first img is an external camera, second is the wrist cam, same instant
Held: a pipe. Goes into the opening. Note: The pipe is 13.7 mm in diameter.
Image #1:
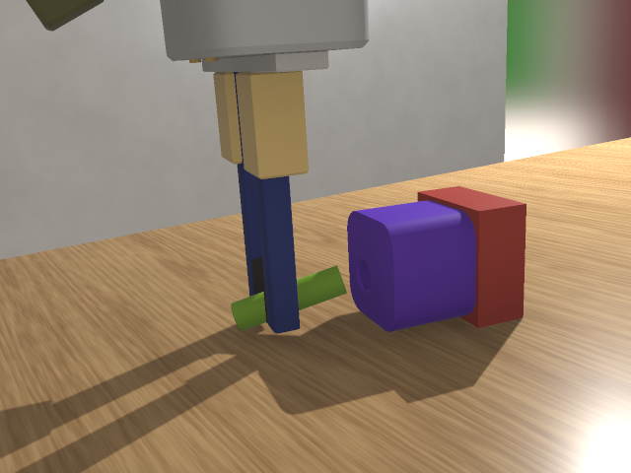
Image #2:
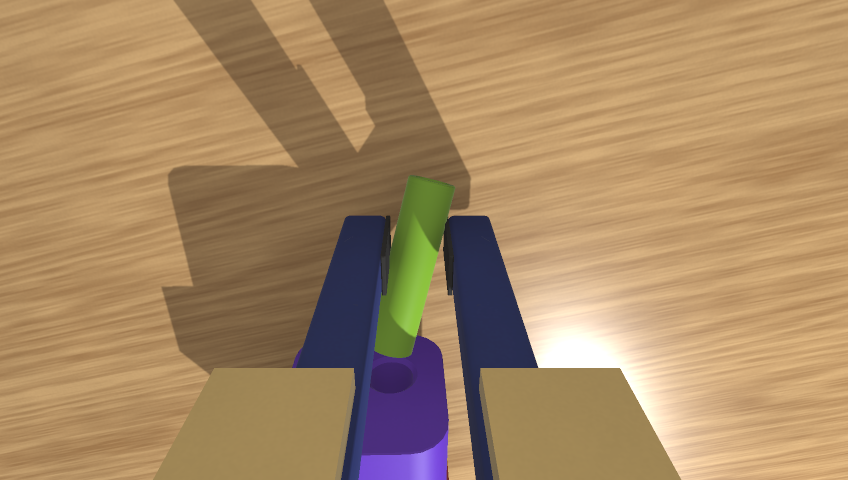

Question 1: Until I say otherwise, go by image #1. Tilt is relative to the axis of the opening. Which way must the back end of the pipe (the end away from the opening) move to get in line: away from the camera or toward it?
Toward it
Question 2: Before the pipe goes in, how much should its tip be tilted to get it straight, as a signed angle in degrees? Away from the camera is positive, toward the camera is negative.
+19°
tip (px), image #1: [341, 279]
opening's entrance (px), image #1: [363, 275]
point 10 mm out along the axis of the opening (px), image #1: [343, 278]
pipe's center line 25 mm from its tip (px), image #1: [290, 297]
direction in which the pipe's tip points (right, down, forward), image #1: [0.94, -0.34, 0.01]
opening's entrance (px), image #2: [390, 373]
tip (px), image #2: [390, 346]
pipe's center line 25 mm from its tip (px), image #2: [409, 269]
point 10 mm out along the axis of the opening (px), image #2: [390, 348]
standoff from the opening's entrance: 10.7 mm
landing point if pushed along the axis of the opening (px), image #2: [390, 373]
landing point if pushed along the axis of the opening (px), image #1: [363, 275]
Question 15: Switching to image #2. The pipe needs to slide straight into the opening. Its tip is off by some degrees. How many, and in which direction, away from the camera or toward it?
15 degrees, toward the camera.
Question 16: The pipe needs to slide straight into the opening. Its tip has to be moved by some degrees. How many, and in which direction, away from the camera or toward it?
15 degrees, away from the camera.
